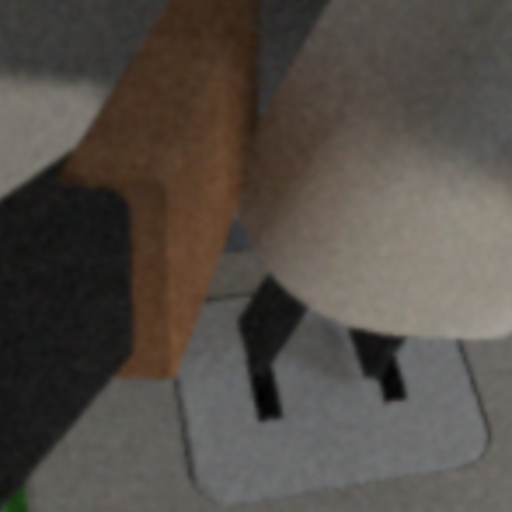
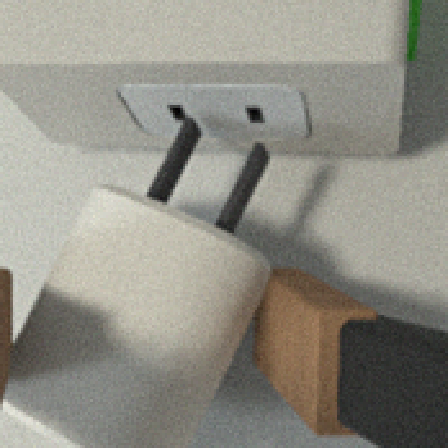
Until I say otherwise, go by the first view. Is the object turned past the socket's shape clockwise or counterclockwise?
counterclockwise

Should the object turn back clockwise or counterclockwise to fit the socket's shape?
clockwise

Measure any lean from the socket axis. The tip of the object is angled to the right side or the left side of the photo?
It is angled to the left side.

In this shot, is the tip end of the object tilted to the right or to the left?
It's tilted to the left.

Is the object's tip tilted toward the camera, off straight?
Yes.

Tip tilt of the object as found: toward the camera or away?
As found, the tip is tilted 9° toward the camera.

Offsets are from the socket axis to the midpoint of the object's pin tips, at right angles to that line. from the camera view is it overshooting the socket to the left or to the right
to the left

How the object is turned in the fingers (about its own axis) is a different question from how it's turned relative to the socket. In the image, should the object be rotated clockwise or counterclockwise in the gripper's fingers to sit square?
clockwise

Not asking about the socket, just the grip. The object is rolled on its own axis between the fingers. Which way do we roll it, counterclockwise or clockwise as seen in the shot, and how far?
Clockwise, 24°
